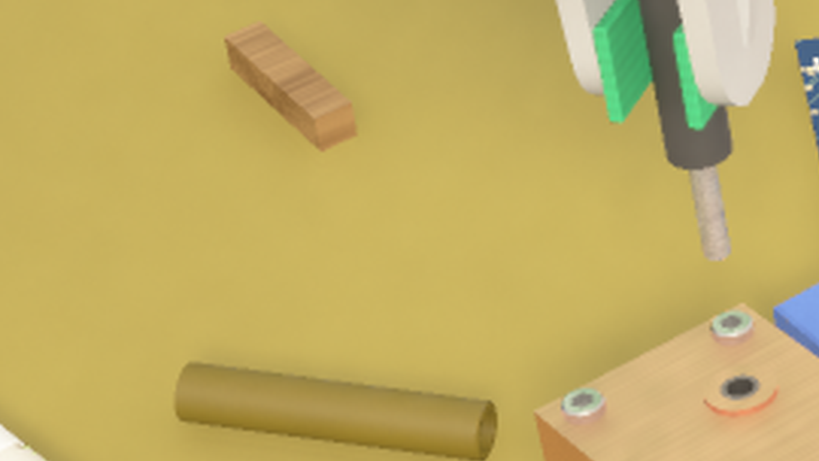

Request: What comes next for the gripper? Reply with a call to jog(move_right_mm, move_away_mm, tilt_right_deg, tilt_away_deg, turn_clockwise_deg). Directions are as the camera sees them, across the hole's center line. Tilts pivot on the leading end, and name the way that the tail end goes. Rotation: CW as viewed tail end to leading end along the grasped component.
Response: jog(-0.1, 0.0, 0, 0, 0)

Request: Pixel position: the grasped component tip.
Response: x=717, y=255

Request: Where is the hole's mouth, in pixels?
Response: x=740, y=387

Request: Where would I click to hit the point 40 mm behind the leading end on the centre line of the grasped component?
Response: x=676, y=17

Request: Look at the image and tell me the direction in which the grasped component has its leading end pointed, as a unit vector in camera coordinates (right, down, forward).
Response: [0.08, 0.83, 0.55]

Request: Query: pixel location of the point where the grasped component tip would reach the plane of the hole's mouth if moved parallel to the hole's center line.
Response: x=740, y=387
